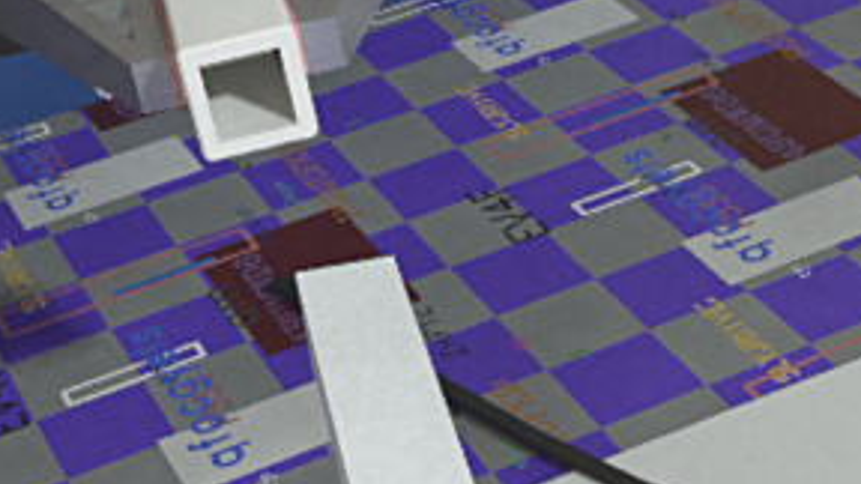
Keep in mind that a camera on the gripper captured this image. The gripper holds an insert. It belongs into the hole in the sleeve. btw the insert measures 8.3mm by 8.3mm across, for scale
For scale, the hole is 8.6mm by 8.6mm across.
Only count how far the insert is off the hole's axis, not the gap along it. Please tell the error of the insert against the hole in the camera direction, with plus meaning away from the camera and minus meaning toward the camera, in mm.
+2.2 mm

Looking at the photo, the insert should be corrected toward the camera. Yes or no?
Yes

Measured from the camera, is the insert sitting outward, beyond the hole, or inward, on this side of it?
Outward

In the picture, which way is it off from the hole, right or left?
right

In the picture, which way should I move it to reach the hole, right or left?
left

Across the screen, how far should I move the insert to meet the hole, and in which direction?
3.1 mm to the left

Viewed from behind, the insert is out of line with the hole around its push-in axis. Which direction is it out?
Clockwise

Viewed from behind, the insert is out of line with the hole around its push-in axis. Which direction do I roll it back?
Counterclockwise

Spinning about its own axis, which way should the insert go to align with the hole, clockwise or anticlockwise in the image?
It should go anticlockwise.
